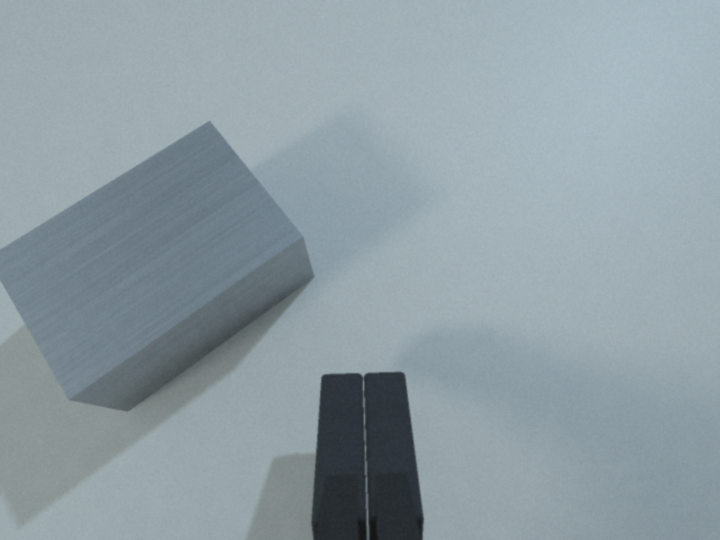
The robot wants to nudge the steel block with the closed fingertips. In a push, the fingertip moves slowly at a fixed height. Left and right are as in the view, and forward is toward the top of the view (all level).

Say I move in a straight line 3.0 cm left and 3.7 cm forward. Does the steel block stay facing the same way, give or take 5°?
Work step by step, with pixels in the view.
The push goes from [363, 386] to [252, 251].
In the view, it goes mostly up.
The center of mass is at [168, 268].
The push's line passes right of the center of mass.
Pushing up, right of the center of mass, turns it counterclockwise.
Answer: No.
